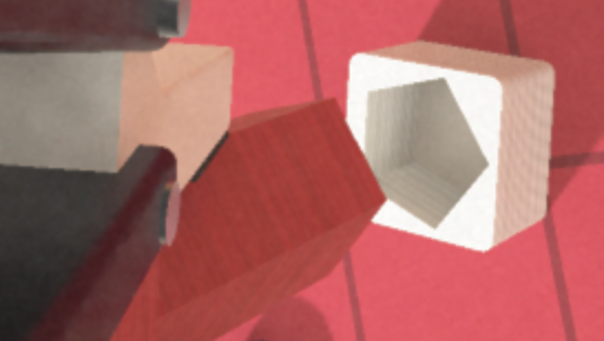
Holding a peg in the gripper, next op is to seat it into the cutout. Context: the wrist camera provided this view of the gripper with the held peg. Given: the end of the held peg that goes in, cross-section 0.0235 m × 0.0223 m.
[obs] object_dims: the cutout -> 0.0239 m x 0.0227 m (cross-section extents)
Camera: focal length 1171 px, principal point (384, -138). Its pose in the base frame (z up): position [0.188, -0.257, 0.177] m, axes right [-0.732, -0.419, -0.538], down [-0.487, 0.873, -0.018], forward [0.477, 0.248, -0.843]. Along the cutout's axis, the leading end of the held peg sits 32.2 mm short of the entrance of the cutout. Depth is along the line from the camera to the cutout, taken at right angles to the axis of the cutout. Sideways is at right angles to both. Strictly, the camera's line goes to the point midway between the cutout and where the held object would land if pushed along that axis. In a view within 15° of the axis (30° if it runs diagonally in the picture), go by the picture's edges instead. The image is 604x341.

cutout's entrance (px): (418, 148)
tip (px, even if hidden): (312, 178)
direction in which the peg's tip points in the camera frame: [0.54, -0.03, 0.84]
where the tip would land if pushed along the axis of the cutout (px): (435, 135)
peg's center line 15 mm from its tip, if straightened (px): (239, 204)

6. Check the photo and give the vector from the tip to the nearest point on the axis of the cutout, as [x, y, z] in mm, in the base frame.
[1.4, 3.7, 0.0]

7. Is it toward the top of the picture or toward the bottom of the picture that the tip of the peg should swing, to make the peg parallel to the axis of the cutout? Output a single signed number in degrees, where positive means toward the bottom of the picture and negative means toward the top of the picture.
3

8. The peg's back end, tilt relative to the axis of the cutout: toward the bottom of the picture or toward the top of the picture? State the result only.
down

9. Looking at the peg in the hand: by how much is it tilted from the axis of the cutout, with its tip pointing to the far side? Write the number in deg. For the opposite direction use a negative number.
-1

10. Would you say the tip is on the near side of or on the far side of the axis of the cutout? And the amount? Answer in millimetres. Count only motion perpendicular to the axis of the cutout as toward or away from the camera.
3.8 mm to the near side

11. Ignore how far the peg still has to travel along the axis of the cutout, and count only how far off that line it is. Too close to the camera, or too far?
Too close.

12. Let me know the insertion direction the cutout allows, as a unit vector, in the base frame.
[0.00, 0.00, -1.00]
